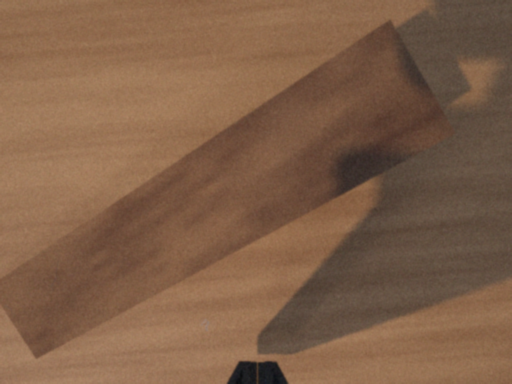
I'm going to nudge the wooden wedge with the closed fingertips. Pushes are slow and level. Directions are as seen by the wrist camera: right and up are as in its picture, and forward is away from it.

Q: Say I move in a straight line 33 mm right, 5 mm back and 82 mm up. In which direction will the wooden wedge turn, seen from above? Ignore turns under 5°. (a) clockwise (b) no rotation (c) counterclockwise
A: c
